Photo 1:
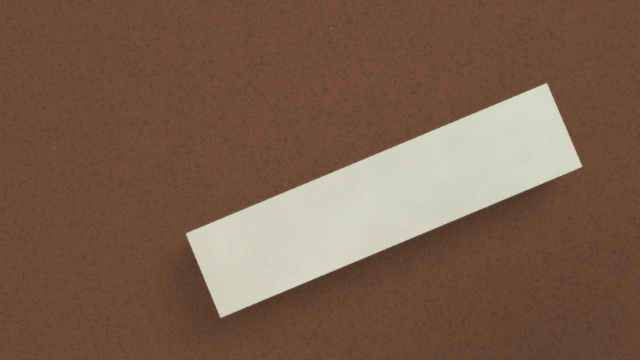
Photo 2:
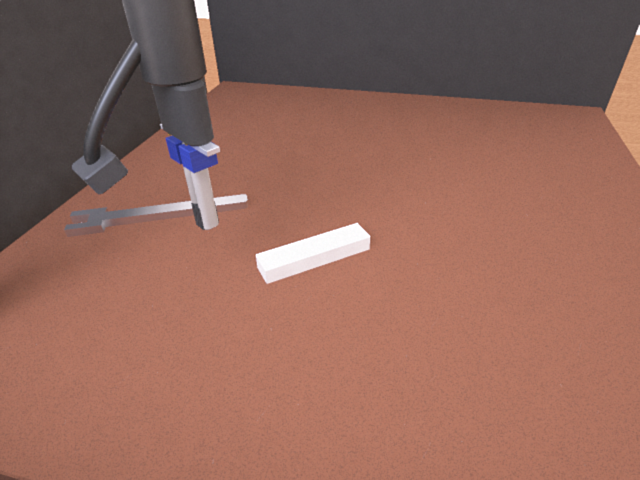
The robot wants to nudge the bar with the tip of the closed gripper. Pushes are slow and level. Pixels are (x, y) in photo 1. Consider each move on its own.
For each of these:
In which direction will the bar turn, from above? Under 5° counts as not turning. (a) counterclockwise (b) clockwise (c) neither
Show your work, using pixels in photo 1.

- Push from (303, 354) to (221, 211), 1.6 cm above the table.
Center of mass: (381, 199)
Looking along the push, its line passes 5.9 cm left of the center of mass.
Pushing on the left turns it clockwise.
Answer: b

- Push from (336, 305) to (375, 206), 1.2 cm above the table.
Center of mass: (381, 199)
Looking along the push, its line passes 0.2 cm left of the center of mass.
The fingertip meets that side 44° from head-on, so it slides along it, and the force ends up left of the center of mass.
That turns it clockwise.
Answer: b

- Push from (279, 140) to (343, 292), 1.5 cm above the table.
Center of mass: (381, 199)
Looking along the push, its line passes 2.9 cm right of the center of mass.
Pushing on the right turns it counterclockwise.
Answer: a
